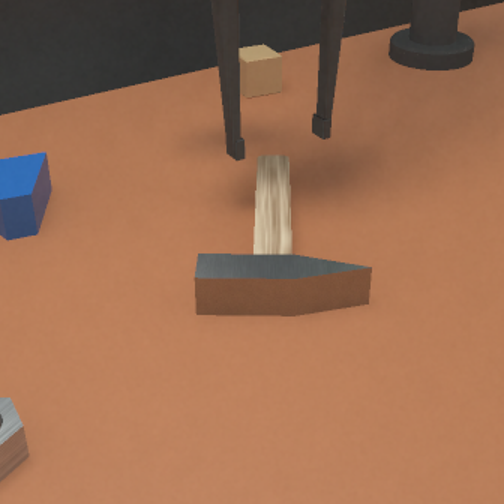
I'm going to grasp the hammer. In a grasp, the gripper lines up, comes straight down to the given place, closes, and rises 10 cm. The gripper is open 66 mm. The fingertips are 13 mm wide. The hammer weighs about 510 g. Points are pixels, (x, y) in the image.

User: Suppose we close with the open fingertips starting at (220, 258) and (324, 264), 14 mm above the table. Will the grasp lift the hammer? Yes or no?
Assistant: Yes
